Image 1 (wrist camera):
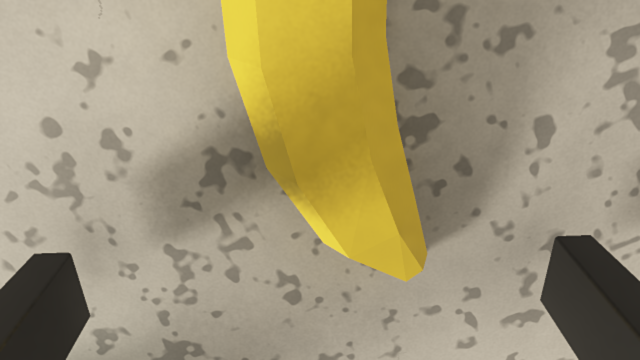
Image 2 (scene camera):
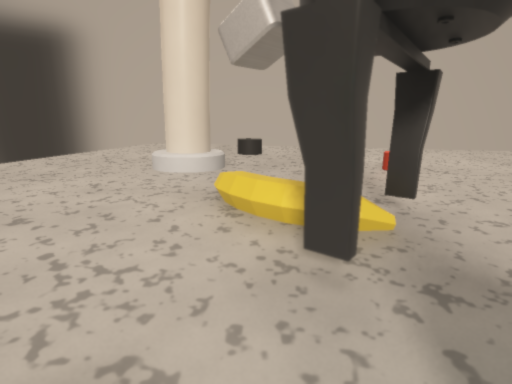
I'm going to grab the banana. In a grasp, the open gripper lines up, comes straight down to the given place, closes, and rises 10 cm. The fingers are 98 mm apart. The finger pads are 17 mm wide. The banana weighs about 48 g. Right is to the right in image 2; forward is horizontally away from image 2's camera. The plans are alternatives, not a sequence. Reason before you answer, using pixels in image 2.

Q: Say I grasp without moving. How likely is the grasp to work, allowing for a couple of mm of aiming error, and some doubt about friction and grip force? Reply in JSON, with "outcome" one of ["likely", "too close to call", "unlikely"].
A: Open fingertips: (333, 247) and (398, 197)
Their height above the table: 12 mm
Way in: clear.
The fingers overlap it by 5 mm from their tips.
They meet a corner or a slope.
That's too steep for friction to hold.
Answer: {"outcome": "unlikely"}

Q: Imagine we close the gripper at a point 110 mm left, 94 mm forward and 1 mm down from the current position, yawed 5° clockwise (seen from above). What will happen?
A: Open fingertips: (131, 190) and (236, 173)
Their height above the table: 11 mm
Way in: clear.
Between the pads: nothing. They close 2 mm short of it.
Answer: The fingers miss it, and close on air.
